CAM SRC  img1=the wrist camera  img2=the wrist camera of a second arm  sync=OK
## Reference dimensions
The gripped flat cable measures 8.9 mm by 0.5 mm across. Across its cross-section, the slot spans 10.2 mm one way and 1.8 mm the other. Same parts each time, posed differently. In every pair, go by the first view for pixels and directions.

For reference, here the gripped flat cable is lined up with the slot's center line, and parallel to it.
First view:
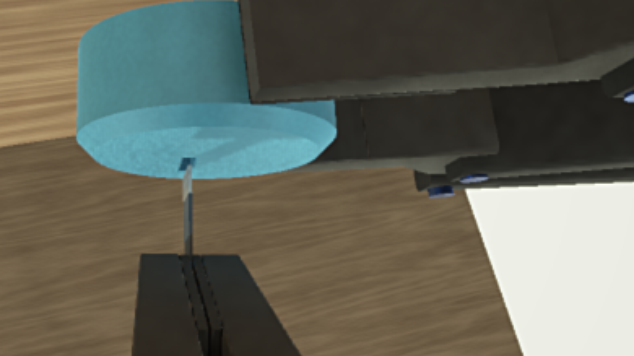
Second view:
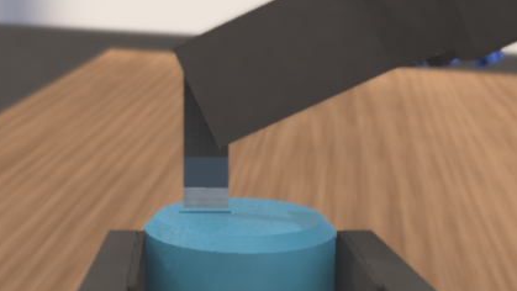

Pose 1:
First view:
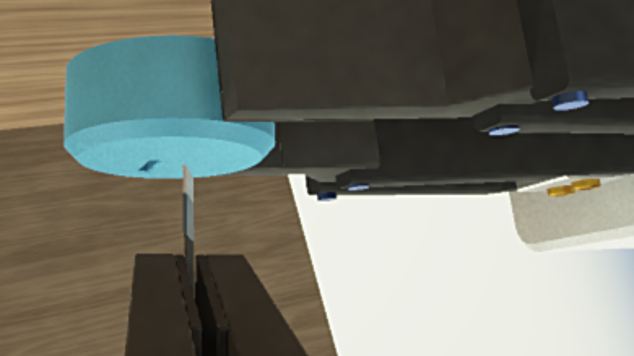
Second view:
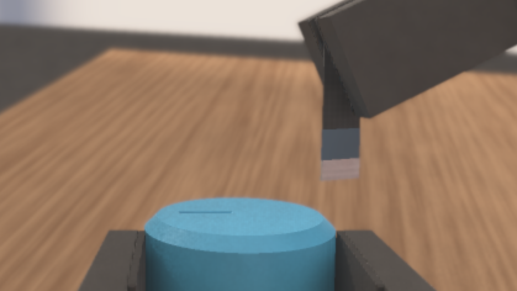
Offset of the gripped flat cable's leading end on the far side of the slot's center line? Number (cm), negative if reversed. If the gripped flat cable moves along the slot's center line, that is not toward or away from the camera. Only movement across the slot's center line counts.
-2.6
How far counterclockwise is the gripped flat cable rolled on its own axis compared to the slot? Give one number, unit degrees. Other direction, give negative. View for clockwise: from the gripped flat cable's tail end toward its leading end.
23.6
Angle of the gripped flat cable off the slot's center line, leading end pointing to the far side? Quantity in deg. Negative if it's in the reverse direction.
-0.1
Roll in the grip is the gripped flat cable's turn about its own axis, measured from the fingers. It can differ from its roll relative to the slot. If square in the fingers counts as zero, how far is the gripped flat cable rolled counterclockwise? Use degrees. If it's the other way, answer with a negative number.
11.8
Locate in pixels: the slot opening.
[148, 166]

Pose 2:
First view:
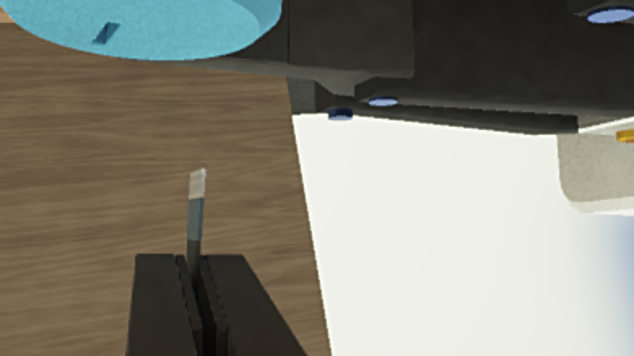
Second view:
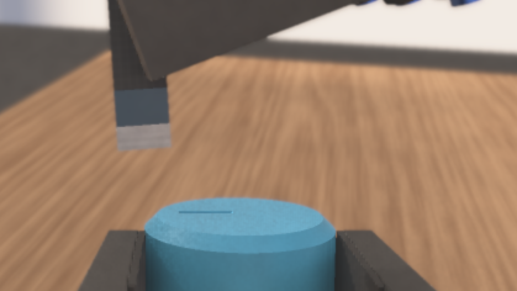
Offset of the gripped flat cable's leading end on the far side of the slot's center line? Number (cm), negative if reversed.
1.5
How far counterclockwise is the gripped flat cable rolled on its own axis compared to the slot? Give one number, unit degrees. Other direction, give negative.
6.9
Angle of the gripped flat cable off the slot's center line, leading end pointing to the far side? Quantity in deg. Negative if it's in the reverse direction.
-3.9
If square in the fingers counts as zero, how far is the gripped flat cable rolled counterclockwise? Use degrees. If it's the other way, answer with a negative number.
-5.3
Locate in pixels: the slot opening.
[106, 34]

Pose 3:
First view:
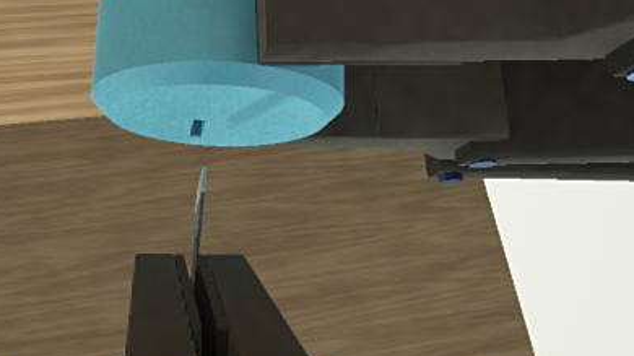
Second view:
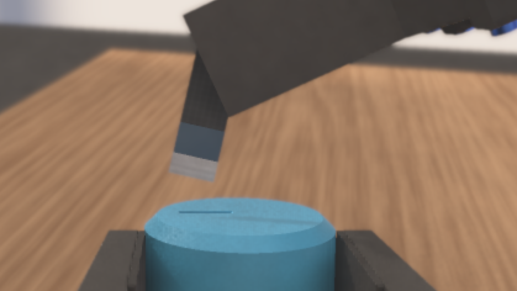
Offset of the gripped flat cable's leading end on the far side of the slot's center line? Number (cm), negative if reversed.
0.3
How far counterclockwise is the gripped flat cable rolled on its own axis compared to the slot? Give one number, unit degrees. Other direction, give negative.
-0.3
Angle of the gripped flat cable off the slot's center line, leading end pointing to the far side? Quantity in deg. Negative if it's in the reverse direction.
12.8
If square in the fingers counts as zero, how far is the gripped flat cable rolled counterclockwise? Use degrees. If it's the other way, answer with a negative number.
-0.4
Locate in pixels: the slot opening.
[197, 129]

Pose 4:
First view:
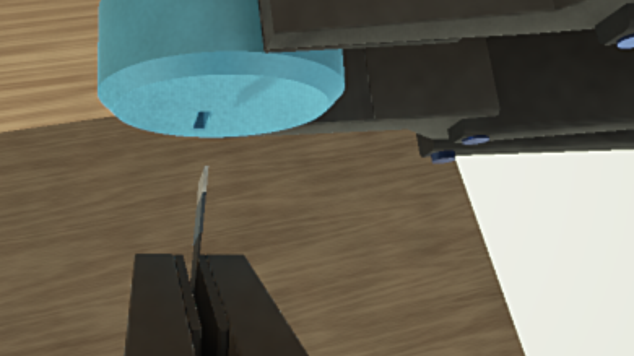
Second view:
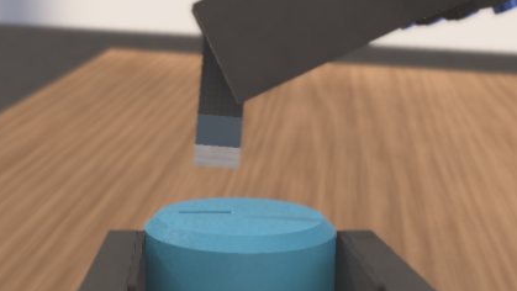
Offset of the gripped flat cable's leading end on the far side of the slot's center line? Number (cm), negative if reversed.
-0.2
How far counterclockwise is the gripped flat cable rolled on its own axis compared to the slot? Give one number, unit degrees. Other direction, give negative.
0.0
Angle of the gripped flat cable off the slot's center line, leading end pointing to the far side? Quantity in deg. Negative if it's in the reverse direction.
5.4
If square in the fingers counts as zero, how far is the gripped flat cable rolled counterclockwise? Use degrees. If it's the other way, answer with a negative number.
-0.3
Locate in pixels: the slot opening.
[201, 121]

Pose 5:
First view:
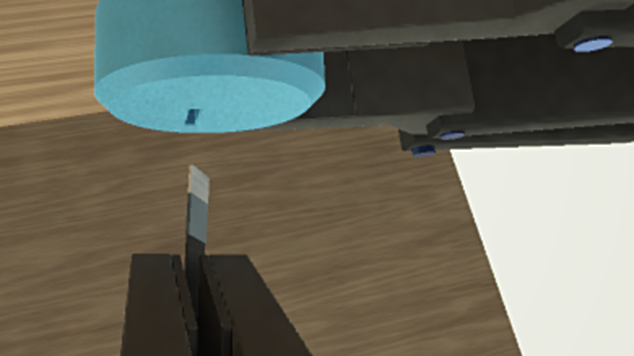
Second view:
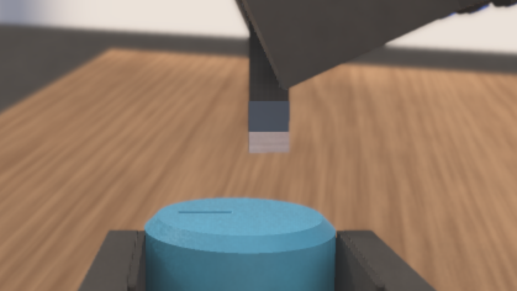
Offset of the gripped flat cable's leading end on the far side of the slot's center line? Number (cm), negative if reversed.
-1.2
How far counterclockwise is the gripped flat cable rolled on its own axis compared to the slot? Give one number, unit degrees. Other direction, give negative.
21.7
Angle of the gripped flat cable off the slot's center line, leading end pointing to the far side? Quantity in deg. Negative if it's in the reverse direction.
0.4
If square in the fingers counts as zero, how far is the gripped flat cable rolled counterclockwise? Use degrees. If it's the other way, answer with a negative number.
21.7
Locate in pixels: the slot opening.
[192, 118]
